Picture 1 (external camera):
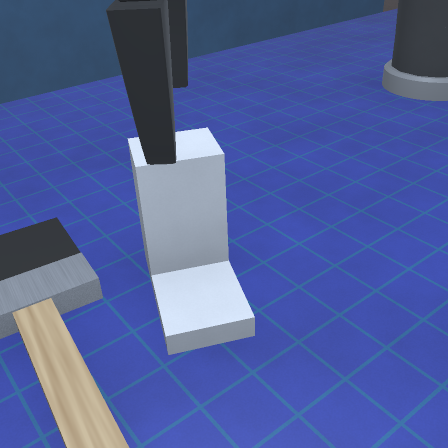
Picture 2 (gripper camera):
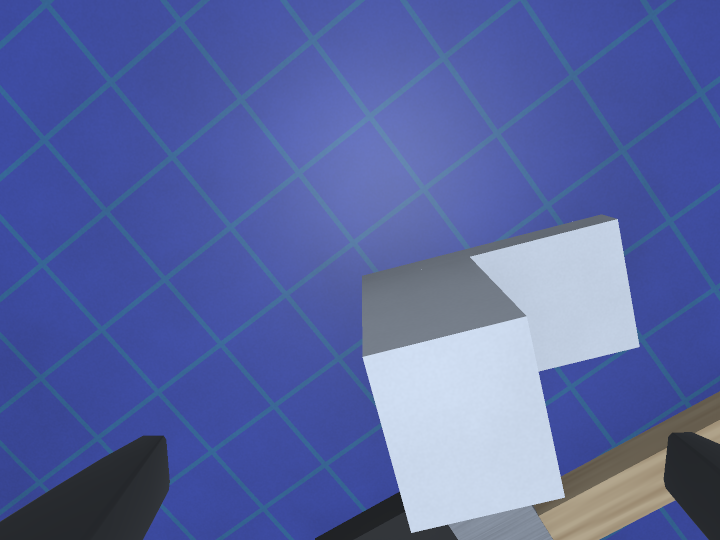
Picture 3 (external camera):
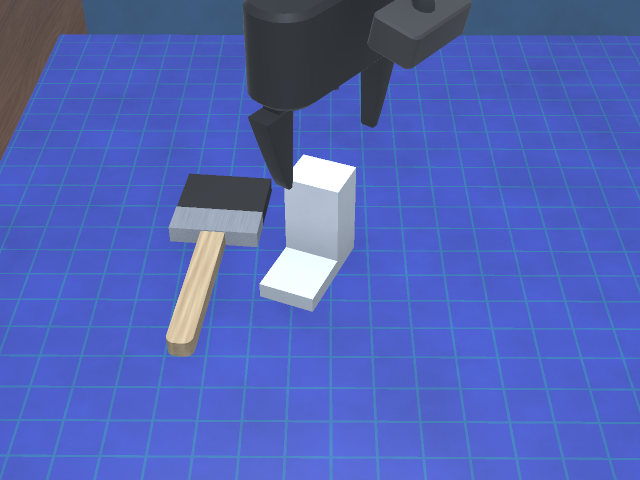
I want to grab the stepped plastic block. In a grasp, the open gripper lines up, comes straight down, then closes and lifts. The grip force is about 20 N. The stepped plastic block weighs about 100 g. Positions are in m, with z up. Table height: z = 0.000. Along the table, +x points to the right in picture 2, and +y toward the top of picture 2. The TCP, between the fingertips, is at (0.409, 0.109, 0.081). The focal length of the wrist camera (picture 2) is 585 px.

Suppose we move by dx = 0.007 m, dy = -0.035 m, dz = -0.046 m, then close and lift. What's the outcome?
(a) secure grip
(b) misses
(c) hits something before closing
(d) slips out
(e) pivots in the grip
b
